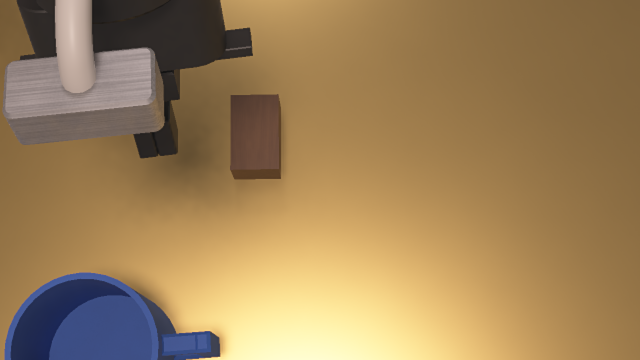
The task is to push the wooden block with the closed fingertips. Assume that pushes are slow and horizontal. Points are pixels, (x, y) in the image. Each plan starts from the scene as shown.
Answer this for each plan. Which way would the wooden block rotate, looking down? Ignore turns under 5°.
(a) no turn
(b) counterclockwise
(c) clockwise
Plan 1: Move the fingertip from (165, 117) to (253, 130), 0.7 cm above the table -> c
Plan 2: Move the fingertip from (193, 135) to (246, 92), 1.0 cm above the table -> c
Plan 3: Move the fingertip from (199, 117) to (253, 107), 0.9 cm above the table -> c
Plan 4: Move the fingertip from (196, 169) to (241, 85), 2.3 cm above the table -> c
